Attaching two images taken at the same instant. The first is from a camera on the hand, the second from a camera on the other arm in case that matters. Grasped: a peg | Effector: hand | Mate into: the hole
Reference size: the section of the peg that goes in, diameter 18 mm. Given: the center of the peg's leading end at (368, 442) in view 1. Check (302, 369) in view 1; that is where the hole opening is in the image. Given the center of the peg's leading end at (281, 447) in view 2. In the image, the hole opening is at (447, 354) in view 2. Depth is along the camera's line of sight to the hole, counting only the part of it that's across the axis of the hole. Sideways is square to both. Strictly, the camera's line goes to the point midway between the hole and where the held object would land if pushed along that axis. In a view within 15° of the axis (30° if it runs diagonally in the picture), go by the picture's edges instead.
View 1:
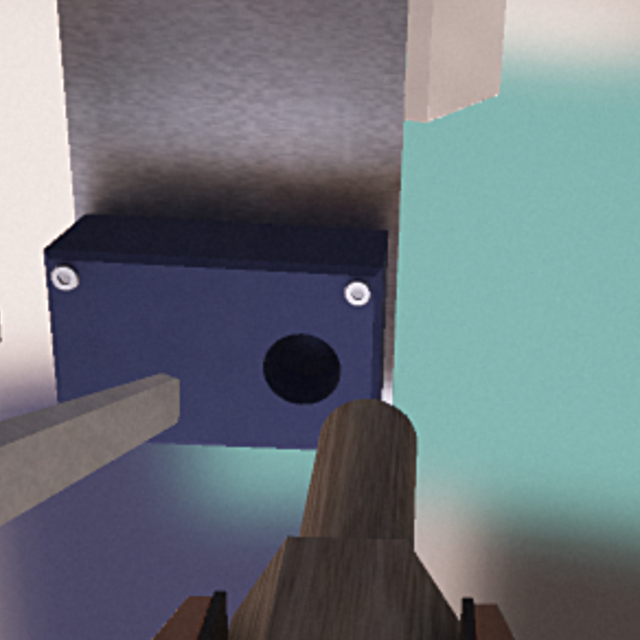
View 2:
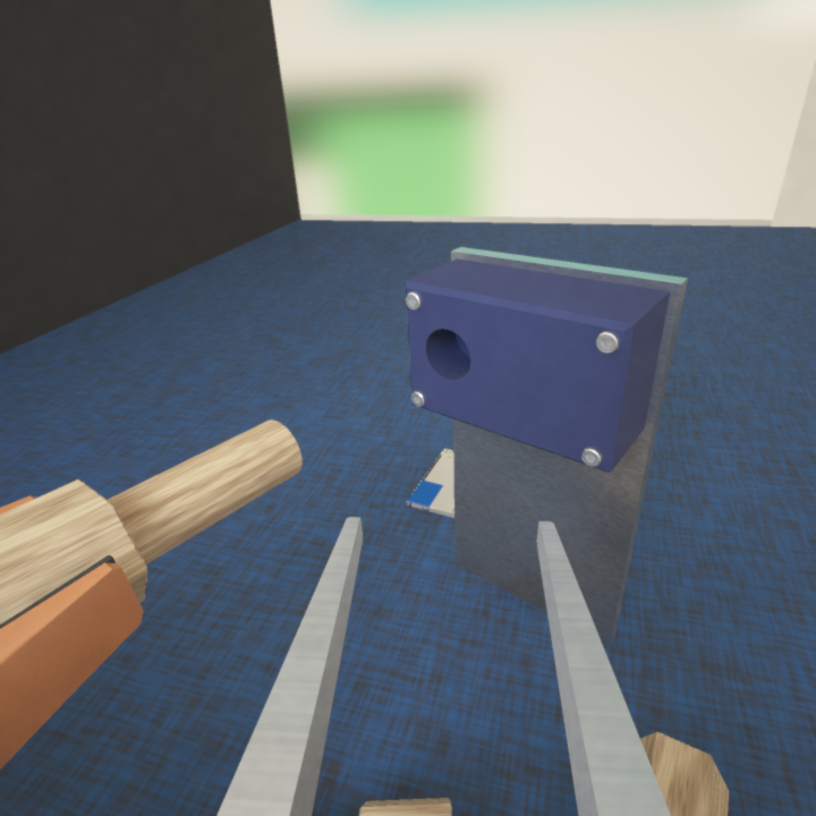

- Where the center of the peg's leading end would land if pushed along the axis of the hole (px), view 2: (405, 373)
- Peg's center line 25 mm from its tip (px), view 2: (207, 487)
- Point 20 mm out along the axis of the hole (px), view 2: (411, 377)
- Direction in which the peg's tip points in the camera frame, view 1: [-0.03, -0.44, 0.90]
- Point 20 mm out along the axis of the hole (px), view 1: (291, 405)

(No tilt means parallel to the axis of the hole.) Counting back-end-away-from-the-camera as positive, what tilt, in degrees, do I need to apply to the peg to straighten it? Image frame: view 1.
-2 degrees

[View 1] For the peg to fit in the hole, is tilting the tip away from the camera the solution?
Yes

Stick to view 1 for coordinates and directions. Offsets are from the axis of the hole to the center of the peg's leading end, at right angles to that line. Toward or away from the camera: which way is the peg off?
Toward the camera

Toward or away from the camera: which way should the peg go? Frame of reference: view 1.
Away from the camera
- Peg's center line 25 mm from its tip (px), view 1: (359, 518)
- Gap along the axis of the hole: 59.4 mm
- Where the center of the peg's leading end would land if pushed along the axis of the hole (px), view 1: (383, 327)
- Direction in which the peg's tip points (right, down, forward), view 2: [0.62, -0.38, 0.69]

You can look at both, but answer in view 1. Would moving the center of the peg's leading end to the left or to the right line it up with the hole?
Left

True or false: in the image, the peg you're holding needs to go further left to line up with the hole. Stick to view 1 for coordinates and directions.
True
